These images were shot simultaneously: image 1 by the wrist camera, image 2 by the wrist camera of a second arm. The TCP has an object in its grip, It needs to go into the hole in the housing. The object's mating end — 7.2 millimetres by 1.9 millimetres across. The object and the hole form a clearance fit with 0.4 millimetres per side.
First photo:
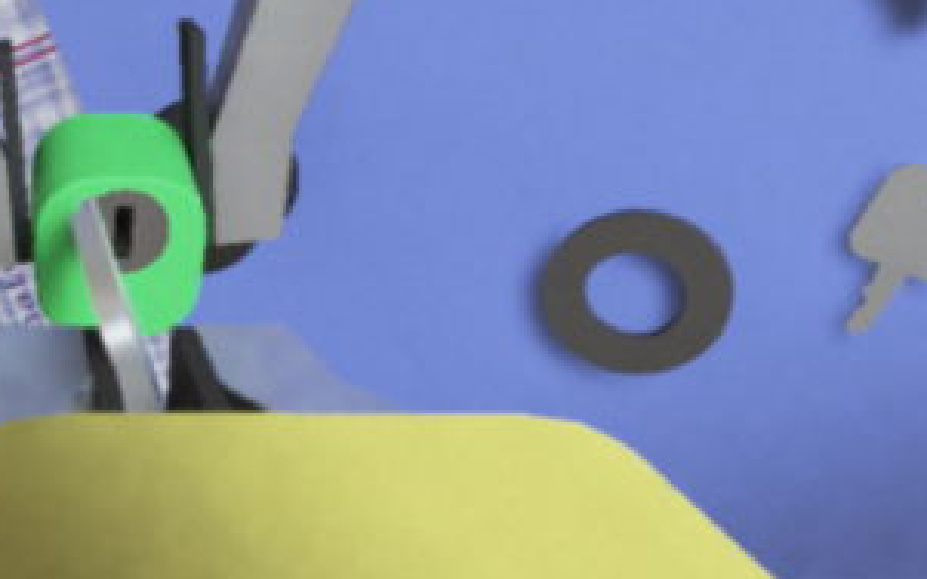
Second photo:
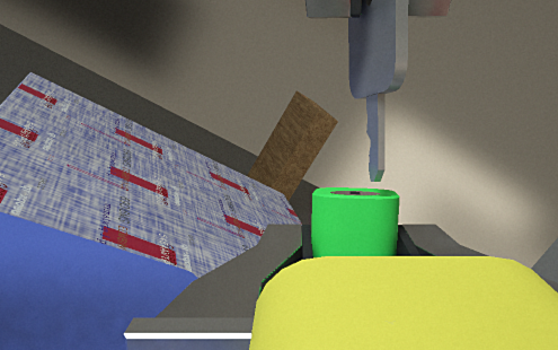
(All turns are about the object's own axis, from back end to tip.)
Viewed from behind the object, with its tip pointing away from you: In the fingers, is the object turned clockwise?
No
